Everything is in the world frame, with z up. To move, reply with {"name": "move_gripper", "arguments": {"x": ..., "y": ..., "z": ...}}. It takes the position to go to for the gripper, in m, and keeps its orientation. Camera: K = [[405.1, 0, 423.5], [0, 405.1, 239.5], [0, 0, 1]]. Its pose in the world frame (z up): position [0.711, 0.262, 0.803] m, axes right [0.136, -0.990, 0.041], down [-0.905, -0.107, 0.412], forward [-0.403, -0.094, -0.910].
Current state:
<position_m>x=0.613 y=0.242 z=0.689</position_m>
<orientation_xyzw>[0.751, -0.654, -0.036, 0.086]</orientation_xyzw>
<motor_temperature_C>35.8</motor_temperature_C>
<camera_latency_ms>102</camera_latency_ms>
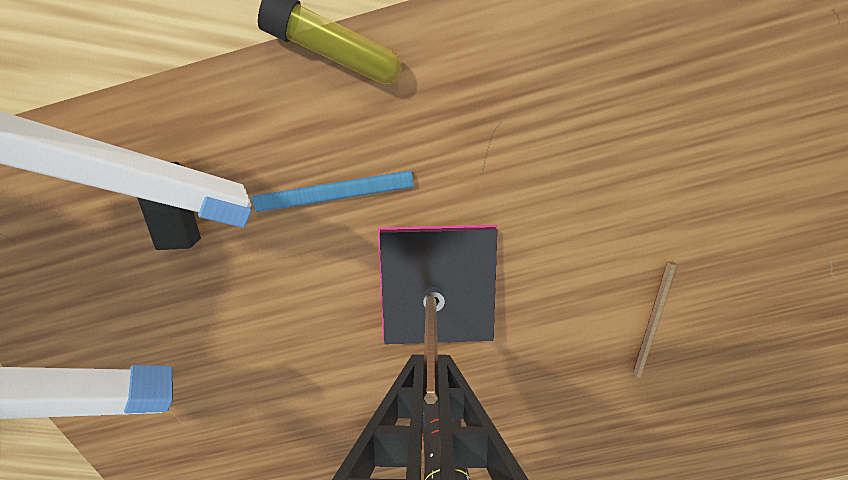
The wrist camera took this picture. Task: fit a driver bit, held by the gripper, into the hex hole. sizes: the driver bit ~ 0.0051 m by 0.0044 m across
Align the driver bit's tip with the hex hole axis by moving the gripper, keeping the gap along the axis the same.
{"name": "move_gripper", "arguments": {"x": 0.611, "y": 0.240, "z": 0.689}}
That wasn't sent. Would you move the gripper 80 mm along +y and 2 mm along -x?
{"name": "move_gripper", "arguments": {"x": 0.611, "y": 0.322, "z": 0.689}}
